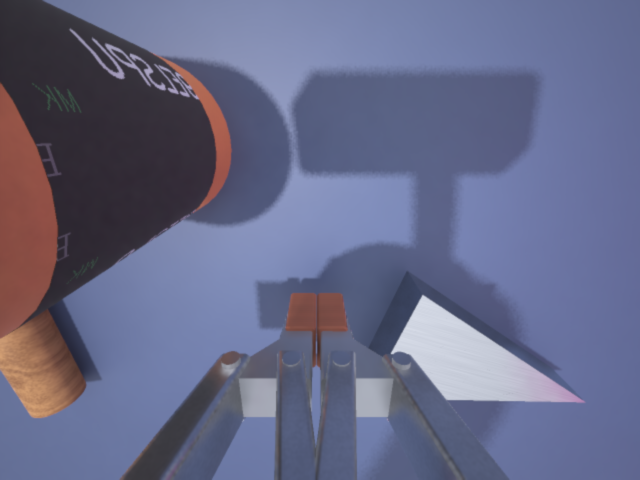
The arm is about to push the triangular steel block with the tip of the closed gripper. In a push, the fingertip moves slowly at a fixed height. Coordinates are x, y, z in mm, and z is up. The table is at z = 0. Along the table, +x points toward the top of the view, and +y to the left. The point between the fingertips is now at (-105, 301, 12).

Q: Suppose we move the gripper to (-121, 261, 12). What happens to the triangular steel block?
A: It slides along with almost no turn.
